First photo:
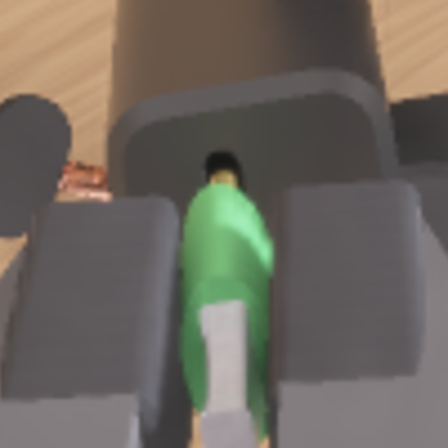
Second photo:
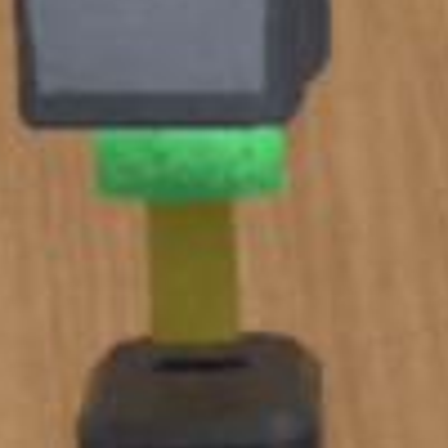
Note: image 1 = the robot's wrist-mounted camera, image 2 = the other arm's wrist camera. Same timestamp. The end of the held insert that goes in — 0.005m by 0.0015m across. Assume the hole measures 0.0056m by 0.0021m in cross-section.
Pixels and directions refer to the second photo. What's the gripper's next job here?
It's lined up and straight, so push it straight in.
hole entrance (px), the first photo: (226, 194)
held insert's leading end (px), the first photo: (228, 208)
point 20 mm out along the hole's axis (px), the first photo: (230, 335)
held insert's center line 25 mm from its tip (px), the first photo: (233, 392)
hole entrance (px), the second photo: (201, 364)
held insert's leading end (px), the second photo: (195, 338)
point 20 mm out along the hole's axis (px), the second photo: (186, 12)
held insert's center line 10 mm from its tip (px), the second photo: (188, 164)
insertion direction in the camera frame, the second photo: [0.02, 0.97, 0.25]
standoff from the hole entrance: 1.6 mm
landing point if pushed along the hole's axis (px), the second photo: (196, 364)
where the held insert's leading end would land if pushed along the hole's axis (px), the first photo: (227, 198)
